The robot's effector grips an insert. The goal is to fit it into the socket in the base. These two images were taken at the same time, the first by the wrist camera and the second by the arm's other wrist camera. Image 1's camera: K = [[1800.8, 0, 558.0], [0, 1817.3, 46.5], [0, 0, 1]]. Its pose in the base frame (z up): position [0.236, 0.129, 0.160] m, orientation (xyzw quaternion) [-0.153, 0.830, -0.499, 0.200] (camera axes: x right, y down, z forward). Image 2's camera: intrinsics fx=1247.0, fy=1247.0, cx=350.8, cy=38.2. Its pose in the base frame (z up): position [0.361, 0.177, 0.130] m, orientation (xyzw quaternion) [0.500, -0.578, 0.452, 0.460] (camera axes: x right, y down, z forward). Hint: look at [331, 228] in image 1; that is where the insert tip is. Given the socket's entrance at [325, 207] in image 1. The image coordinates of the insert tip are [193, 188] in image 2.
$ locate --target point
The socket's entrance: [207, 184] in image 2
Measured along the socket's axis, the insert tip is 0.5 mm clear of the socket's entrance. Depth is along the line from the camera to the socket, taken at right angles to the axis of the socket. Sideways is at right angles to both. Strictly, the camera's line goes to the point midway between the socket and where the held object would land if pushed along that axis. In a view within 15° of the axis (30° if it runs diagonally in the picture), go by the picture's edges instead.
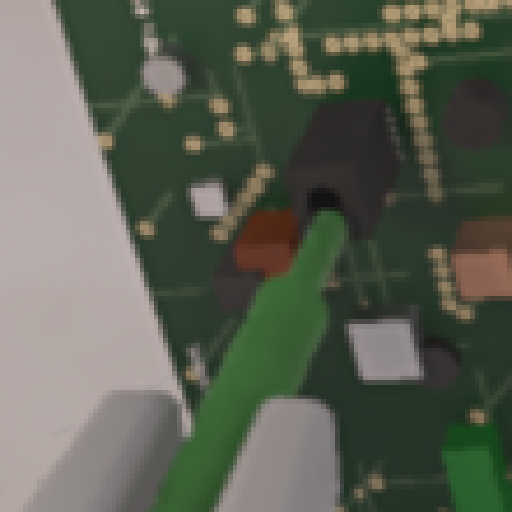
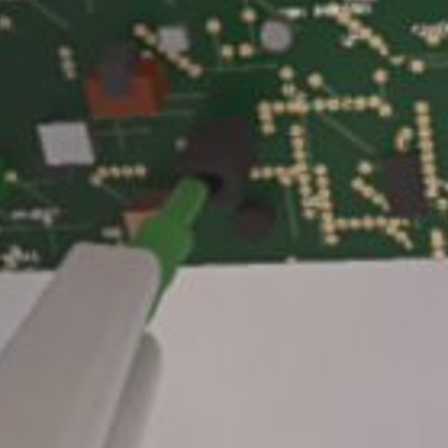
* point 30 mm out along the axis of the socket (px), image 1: [223, 423]
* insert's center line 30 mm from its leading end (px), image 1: [219, 461]
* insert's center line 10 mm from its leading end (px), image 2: [169, 228]
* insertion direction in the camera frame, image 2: [0.13, -0.41, 0.90]
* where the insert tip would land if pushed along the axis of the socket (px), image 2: [194, 186]
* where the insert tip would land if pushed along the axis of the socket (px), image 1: [332, 224]
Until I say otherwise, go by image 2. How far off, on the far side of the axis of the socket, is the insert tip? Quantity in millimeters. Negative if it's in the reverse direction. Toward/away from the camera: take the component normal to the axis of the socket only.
1
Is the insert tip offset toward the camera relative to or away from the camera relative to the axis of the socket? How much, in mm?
away, 1 mm
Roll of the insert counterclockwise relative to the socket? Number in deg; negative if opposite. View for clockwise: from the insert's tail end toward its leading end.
-12
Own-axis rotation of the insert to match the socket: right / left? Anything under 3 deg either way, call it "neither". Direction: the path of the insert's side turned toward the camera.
left
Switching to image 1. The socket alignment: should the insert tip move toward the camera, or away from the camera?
toward
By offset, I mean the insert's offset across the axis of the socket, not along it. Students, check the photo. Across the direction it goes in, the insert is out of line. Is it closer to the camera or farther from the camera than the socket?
Farther
